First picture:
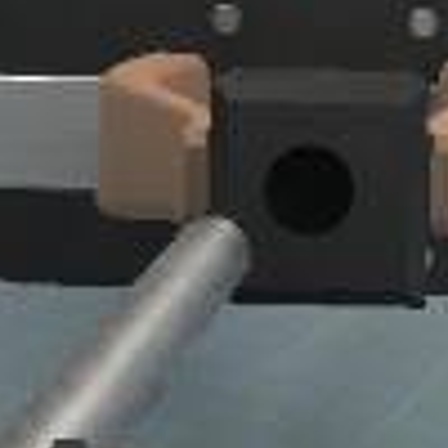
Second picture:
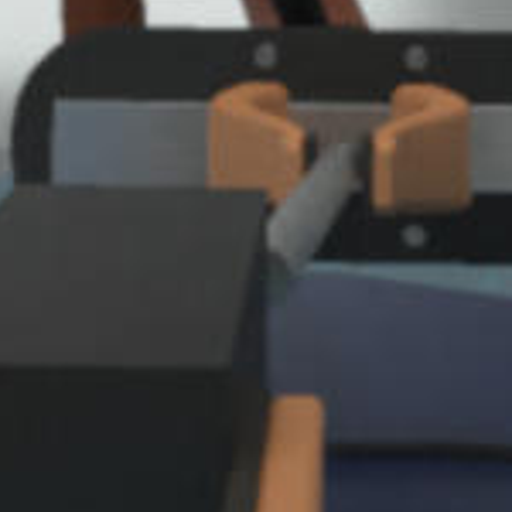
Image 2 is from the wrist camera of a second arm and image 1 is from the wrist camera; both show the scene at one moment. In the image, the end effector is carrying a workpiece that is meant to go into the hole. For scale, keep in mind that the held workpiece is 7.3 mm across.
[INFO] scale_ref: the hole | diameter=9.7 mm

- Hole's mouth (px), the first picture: (309, 190)
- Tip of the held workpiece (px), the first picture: (213, 253)
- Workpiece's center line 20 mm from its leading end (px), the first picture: (165, 313)
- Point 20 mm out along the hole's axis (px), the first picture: (306, 214)
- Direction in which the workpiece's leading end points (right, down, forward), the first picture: [0.14, -0.07, 0.99]
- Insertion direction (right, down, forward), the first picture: [0.01, 0.03, 1.00]
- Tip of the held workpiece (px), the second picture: (260, 278)
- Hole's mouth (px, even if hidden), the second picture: (156, 294)
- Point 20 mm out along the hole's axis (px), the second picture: (185, 224)
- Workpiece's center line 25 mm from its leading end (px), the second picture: (298, 226)
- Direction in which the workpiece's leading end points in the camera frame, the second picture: [-0.13, 0.08, -0.99]
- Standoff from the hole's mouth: 15 mm
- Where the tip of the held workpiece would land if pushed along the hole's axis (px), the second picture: (249, 338)
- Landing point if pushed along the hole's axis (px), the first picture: (224, 231)
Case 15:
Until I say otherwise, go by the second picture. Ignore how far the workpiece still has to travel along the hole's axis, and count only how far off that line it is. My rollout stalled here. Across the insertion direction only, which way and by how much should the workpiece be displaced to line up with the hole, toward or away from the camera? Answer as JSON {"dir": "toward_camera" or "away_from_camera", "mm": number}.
{"dir": "toward_camera", "mm": 2}
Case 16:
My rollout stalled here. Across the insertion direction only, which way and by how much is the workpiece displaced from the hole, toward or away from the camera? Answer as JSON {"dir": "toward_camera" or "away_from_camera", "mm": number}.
{"dir": "away_from_camera", "mm": 2}
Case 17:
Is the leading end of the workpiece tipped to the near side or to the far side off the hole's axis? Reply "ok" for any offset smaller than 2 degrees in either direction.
Near side
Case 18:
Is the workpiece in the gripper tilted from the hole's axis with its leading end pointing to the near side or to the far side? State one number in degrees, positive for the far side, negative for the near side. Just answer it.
-3.9
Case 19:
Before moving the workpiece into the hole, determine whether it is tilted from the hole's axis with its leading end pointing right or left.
Left
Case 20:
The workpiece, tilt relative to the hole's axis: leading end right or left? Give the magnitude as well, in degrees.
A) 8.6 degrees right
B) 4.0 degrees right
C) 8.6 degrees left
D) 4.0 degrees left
C
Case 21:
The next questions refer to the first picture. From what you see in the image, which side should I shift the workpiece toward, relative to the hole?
The right
